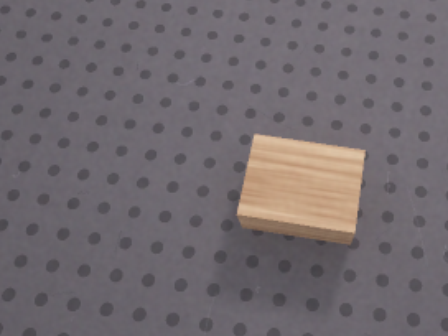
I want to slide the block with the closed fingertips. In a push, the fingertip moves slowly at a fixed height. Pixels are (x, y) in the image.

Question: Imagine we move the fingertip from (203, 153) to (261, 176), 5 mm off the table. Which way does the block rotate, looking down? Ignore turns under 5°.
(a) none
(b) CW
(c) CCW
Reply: a
